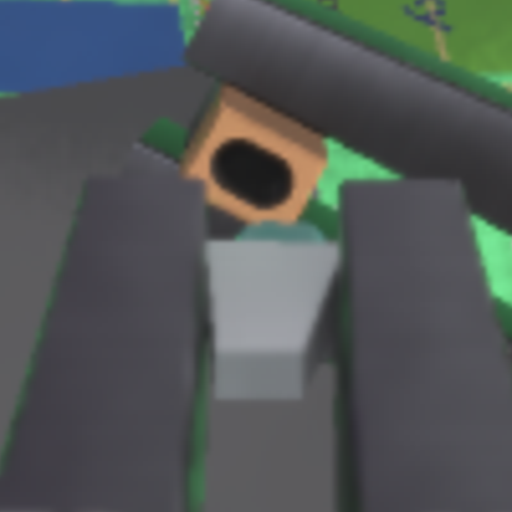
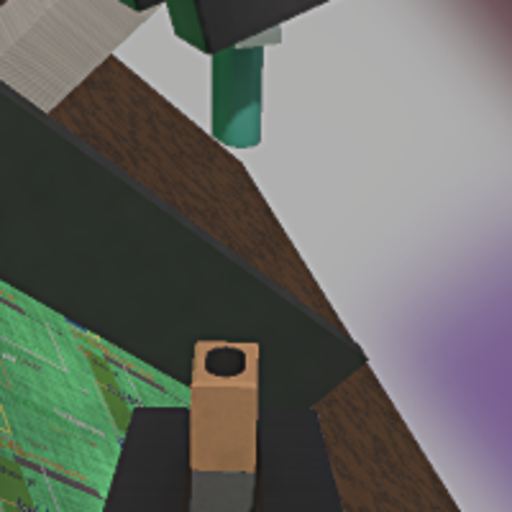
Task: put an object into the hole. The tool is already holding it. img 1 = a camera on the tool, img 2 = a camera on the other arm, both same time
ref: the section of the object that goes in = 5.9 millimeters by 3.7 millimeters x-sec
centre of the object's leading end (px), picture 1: [280, 249]
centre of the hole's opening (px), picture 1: [252, 173]
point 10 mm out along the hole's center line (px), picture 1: [250, 199]
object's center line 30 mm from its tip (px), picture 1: [261, 357]
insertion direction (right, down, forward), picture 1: [-0.01, -0.08, 1.00]
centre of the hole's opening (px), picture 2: [225, 361]
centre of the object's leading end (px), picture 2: [235, 138]
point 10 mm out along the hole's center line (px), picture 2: [226, 274]
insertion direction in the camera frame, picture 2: [-0.01, 0.88, 0.47]
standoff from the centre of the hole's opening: 25 mm
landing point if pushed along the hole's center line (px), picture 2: [231, 371]
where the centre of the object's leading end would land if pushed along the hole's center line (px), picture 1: [280, 178]

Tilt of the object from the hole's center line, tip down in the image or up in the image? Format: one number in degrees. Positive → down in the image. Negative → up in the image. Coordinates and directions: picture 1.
1

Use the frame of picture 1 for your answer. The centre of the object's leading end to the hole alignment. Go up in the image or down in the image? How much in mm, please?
0 mm

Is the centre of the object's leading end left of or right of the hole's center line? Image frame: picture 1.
right

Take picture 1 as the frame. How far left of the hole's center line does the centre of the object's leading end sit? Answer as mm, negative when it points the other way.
-2

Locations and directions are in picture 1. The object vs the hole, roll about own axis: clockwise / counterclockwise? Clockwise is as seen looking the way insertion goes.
counterclockwise
